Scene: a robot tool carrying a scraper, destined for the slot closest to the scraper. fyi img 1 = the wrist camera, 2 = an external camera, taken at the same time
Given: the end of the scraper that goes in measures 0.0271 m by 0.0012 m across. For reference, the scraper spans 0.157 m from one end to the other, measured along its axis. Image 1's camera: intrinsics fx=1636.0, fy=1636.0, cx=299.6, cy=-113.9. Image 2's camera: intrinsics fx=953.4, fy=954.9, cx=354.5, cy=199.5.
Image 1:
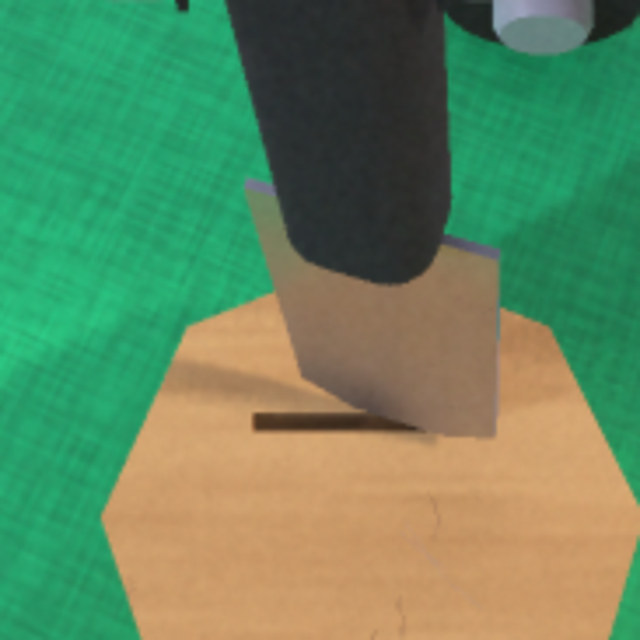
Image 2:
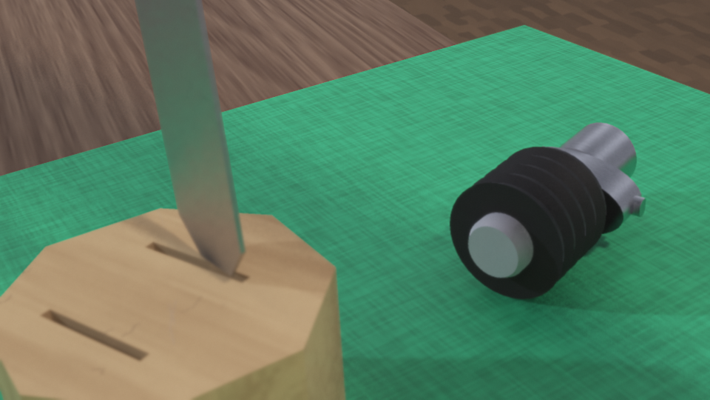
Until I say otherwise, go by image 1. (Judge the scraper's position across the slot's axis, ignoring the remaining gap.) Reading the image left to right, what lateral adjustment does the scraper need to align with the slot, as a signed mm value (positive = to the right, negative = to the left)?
-6 mm

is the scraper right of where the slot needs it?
yes

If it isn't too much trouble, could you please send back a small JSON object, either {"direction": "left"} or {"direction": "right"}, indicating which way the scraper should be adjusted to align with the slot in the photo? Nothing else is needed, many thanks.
{"direction": "left"}

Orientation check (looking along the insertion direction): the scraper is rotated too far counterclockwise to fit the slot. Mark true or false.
False

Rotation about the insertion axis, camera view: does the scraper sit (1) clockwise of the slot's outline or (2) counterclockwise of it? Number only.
1

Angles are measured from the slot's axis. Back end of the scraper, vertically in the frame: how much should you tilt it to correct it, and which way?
2°, down

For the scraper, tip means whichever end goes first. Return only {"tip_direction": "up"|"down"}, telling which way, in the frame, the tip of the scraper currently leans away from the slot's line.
{"tip_direction": "down"}

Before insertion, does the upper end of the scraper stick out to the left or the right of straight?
left
